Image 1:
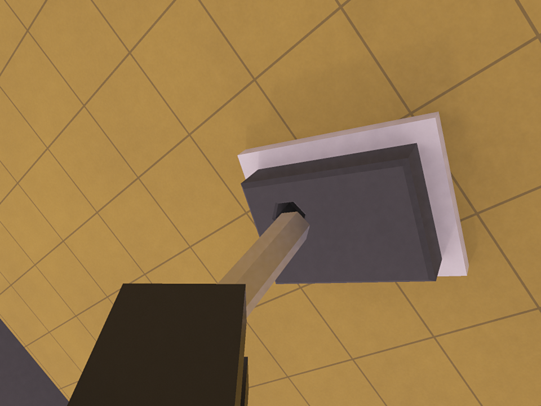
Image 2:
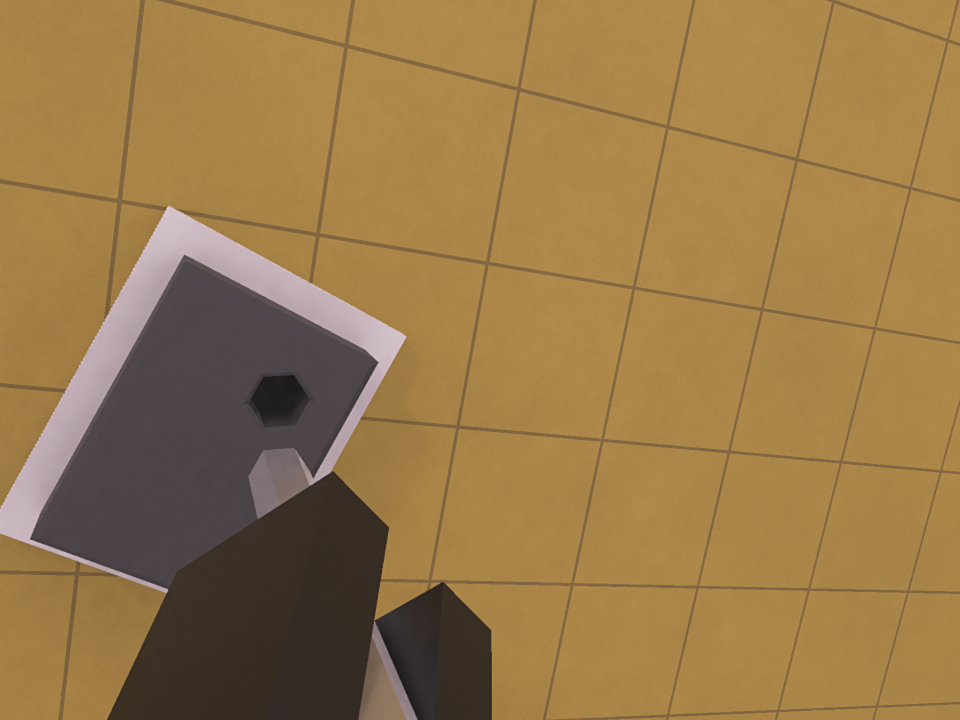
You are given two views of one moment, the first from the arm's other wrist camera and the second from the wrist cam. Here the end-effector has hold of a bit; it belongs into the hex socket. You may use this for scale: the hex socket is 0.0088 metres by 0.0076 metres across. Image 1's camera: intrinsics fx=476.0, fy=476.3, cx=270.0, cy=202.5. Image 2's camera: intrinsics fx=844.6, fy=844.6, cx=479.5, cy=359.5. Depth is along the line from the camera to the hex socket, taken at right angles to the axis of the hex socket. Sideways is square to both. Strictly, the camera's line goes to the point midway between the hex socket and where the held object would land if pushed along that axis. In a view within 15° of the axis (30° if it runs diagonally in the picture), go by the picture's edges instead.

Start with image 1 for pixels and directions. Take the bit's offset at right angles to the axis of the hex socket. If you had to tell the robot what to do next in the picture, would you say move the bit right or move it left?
I'd say move it left.

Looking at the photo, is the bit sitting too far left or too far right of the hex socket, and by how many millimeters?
Too far right, 2.3 mm

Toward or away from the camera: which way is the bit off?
Toward the camera

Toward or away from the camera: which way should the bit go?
Away from the camera
